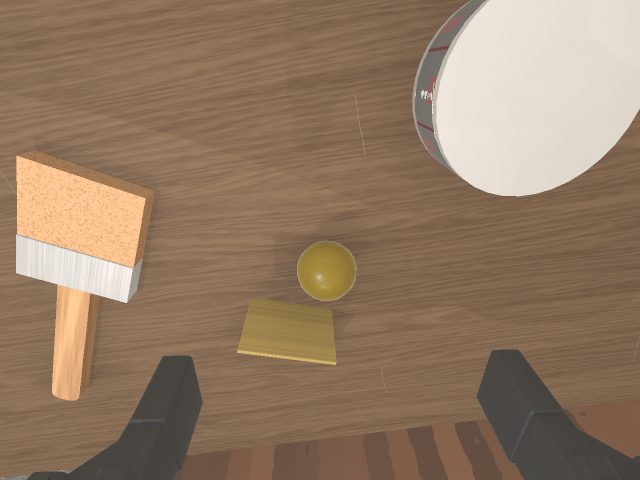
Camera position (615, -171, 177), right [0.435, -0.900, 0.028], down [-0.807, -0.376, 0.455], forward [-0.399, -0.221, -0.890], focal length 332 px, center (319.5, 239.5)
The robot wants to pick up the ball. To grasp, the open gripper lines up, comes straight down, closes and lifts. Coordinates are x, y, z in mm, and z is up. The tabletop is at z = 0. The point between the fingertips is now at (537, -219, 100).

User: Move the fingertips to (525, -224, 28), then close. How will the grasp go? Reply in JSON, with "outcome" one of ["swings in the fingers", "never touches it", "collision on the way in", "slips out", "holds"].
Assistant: {"outcome": "slips out"}
